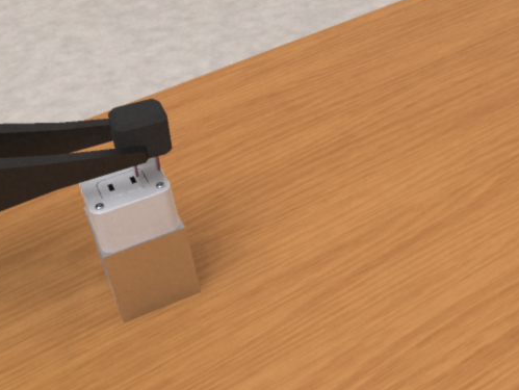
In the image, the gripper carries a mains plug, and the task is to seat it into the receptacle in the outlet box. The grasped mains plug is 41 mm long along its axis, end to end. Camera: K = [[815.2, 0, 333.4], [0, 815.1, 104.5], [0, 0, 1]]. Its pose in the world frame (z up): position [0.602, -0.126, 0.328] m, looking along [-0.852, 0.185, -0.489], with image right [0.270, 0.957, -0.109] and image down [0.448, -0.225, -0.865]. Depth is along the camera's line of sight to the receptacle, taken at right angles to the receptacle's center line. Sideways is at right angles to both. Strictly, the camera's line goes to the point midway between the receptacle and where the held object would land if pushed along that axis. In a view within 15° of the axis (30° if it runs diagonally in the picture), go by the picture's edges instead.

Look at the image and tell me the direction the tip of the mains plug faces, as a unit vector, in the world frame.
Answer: [-0.08, -0.07, -0.99]
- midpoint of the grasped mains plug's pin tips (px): [147, 171]
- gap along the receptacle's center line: 2.1 mm

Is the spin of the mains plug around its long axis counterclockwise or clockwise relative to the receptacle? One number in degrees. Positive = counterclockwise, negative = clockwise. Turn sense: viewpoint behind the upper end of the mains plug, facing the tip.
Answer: -2
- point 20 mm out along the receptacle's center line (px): [113, 154]

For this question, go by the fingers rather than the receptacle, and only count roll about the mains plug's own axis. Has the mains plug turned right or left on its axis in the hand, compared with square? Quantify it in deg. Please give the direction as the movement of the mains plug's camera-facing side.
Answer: right, 14°
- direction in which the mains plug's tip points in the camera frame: [0.02, 0.84, 0.54]
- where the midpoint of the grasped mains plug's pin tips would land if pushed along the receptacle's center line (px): [148, 174]

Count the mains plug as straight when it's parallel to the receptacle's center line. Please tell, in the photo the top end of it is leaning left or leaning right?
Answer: right

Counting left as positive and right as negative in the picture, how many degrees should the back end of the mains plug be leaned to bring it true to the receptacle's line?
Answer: 4°

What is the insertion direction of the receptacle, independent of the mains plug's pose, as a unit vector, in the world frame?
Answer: [0.00, 0.00, -1.00]

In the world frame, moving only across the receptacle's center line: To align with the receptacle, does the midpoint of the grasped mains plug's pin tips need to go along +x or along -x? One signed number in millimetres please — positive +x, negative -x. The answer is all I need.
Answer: 3.3

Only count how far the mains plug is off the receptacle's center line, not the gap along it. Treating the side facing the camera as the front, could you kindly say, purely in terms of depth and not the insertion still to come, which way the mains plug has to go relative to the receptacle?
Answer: Toward the front

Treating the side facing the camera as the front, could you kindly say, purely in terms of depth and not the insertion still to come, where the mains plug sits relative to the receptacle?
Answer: Behind it

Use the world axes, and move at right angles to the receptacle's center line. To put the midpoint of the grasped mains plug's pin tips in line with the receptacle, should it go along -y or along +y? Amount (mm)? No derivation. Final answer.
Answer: -y, 15.1 mm

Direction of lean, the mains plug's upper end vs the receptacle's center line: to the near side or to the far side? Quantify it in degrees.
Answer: near side, 5°
